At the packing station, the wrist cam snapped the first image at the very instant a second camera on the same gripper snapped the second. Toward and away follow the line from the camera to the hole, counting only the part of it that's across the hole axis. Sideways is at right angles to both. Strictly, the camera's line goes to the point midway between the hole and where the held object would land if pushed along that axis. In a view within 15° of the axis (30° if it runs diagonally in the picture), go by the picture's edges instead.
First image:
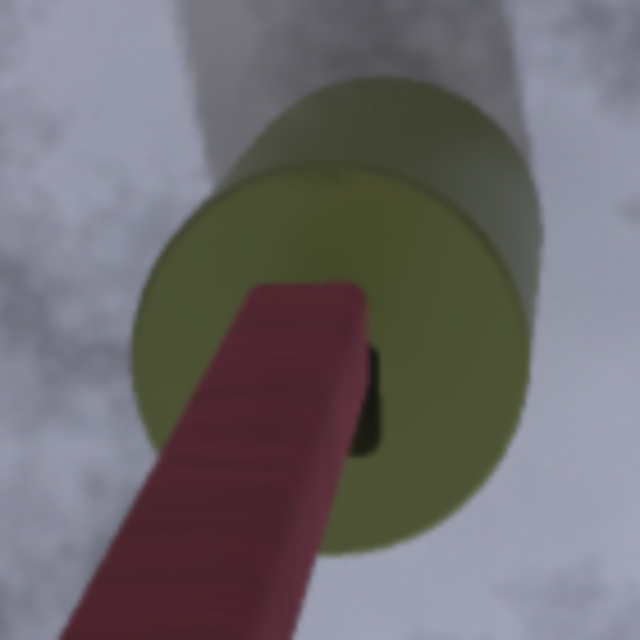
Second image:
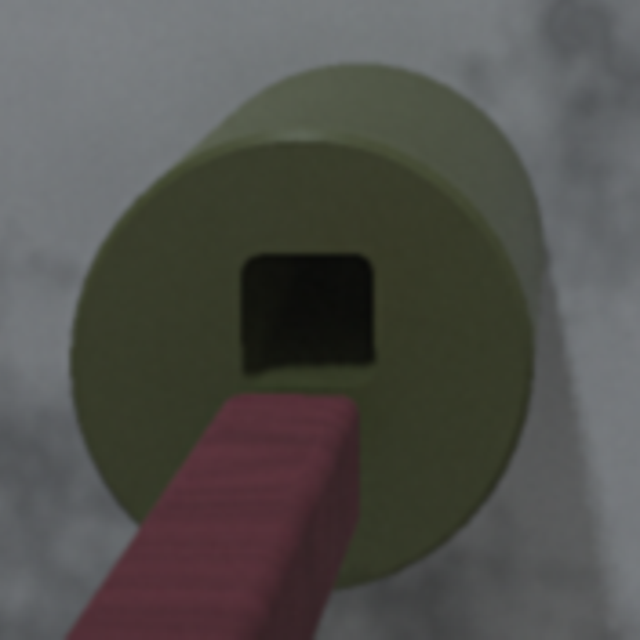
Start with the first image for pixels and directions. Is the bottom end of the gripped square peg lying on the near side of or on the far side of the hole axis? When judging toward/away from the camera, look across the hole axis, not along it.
Near side
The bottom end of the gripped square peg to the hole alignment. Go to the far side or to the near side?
Far side
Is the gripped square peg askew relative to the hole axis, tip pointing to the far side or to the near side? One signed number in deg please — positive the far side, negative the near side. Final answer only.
0
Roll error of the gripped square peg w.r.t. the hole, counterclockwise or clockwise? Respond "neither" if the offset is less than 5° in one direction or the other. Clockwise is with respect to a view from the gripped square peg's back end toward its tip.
neither
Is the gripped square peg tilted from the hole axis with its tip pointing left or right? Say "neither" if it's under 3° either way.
neither
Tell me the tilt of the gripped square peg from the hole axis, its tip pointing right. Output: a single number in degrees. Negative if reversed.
-1
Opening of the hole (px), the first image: (322, 399)
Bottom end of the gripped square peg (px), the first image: (306, 342)
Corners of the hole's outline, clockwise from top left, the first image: (263, 342), (379, 341), (381, 456), (265, 457)
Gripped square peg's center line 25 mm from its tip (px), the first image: (260, 454)
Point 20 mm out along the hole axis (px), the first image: (286, 485)
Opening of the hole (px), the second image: (307, 320)
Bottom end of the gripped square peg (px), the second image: (289, 465)
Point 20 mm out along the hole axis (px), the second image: (271, 388)
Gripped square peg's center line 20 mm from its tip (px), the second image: (242, 556)
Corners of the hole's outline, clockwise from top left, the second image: (239, 253), (374, 251), (375, 386), (241, 388)
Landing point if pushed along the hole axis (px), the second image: (306, 426)
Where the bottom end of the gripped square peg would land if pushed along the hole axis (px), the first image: (323, 307)
